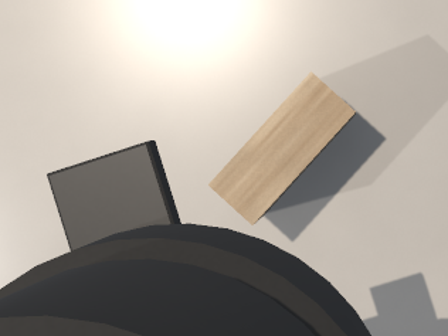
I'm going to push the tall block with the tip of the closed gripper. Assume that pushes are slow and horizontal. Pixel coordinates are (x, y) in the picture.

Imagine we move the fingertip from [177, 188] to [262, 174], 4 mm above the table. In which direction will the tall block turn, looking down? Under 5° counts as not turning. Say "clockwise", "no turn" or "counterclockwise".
counterclockwise
